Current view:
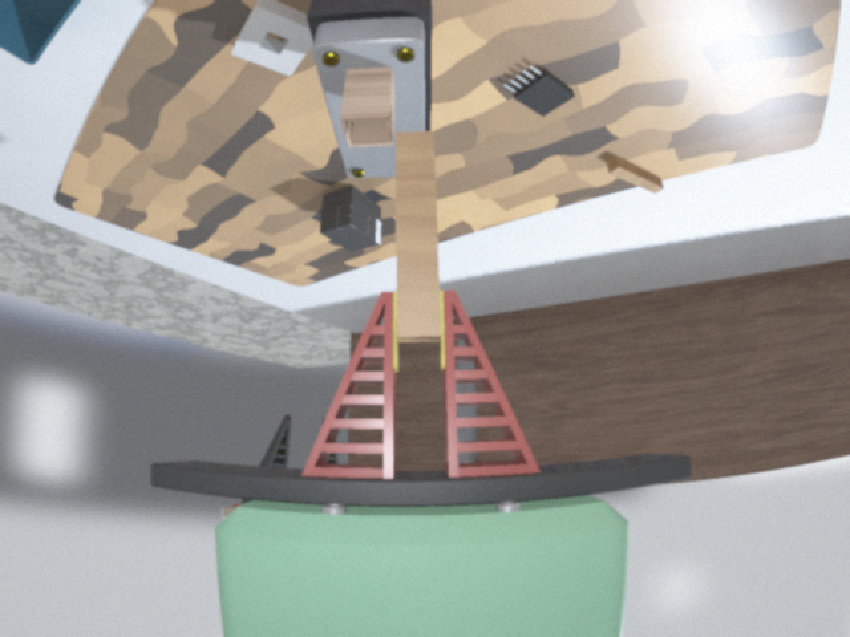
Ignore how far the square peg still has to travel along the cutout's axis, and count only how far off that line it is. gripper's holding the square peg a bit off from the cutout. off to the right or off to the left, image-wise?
to the right
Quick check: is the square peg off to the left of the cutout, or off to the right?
It's off to the right.
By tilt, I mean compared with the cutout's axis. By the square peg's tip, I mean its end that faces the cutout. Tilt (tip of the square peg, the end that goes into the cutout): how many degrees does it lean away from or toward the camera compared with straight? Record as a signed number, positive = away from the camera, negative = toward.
-5°
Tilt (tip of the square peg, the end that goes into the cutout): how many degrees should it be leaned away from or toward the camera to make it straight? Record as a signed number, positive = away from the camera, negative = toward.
5°
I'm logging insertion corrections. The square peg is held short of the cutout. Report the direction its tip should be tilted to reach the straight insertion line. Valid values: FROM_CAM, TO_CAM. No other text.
FROM_CAM
